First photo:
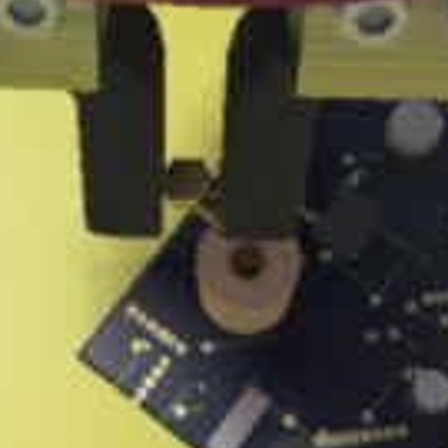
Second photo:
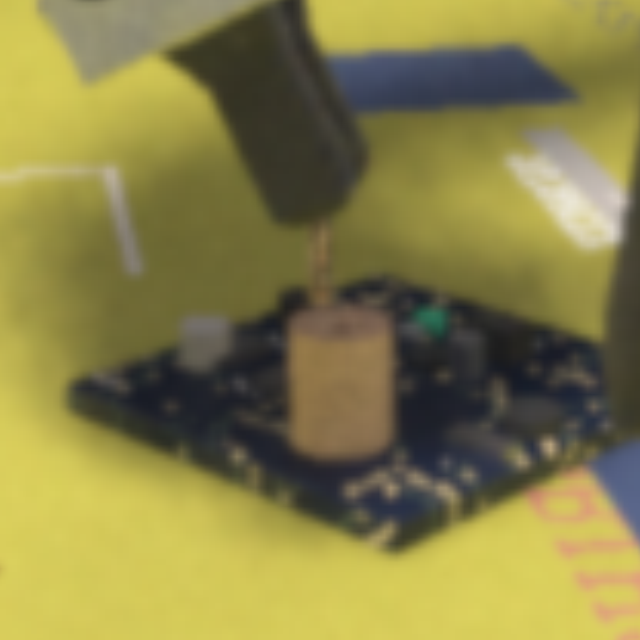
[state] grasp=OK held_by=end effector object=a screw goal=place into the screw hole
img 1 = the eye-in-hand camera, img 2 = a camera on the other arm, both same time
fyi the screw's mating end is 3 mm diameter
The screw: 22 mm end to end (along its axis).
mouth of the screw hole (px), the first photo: (248, 259)
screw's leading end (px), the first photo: (235, 234)
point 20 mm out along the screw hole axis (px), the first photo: (254, 208)
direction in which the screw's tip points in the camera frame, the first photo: [0.28, 0.29, 0.91]
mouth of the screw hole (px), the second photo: (340, 323)
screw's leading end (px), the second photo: (321, 299)
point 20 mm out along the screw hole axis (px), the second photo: (340, 161)
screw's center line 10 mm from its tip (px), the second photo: (320, 227)
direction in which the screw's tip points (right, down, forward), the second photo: [0.03, 0.83, 0.55]
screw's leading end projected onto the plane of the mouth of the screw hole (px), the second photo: (321, 327)
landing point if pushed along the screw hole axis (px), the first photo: (234, 242)
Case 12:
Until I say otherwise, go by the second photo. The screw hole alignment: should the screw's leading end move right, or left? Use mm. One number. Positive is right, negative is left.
2.2
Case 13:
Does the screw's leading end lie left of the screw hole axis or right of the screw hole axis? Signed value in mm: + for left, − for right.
2.2
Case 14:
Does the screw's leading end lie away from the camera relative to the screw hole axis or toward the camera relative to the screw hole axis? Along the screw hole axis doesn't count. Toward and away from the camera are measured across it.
toward
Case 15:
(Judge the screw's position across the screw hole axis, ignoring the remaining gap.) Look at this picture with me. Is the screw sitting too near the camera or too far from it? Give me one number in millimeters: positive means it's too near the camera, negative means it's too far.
+1.3 mm
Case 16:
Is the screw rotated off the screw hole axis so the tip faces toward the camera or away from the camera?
away
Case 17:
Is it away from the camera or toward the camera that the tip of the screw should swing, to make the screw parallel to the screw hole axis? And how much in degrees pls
toward, 13.9°
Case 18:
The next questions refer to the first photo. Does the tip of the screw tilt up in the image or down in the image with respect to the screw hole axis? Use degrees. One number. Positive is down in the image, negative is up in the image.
-1.5
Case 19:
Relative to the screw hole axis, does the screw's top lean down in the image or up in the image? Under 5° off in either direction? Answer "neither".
neither
